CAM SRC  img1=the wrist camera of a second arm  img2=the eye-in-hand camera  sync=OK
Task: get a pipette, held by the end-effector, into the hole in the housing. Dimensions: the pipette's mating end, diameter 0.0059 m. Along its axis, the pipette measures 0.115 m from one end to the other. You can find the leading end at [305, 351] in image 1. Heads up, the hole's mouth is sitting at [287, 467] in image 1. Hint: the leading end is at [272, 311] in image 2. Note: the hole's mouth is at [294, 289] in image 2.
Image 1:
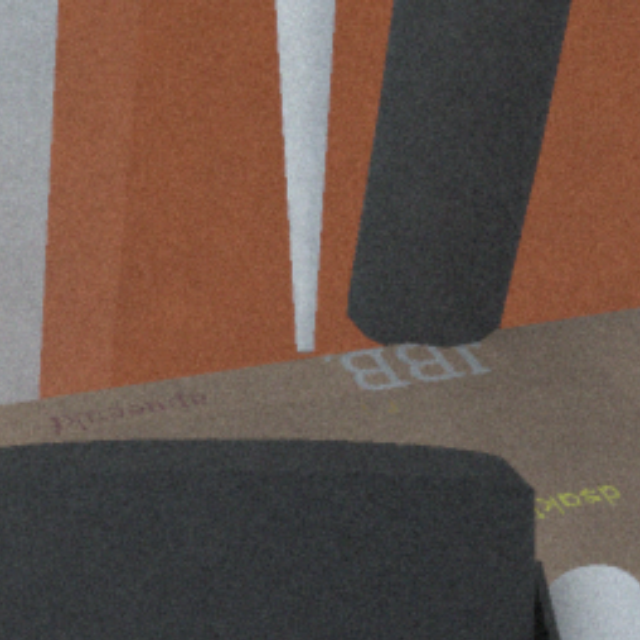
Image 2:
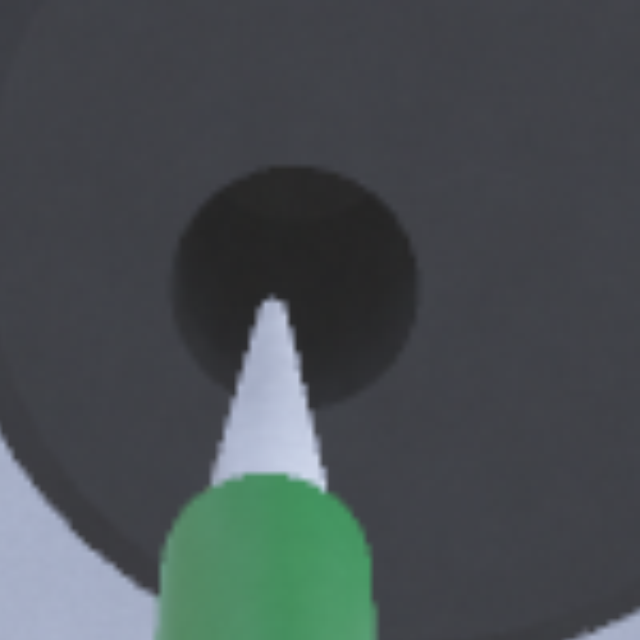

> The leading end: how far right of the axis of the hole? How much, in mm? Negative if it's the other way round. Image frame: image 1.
1.3
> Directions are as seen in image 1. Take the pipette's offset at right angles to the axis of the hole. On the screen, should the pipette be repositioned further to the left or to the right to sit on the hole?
It should be repositioned further to the left.
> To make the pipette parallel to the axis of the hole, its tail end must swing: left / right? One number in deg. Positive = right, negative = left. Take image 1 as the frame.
0
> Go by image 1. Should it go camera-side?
No.
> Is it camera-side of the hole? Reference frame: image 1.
Yes.
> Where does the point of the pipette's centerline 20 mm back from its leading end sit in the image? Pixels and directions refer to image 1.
[305, 79]
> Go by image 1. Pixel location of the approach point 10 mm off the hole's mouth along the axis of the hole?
[288, 333]
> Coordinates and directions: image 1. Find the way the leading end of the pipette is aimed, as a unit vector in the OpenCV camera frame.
[0.00, 1.00, 0.03]
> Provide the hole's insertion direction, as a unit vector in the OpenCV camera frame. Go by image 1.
[0.00, 1.00, 0.04]
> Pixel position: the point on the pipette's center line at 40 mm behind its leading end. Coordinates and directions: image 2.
[266, 583]
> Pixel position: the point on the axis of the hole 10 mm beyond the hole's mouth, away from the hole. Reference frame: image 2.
[294, 344]
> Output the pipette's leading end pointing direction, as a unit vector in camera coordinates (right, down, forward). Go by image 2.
[-0.01, -0.42, 0.91]
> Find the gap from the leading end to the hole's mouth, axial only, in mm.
8.6 mm
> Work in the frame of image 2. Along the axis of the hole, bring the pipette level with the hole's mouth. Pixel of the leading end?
[273, 265]
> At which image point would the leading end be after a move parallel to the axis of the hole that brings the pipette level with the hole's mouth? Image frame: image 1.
[304, 467]
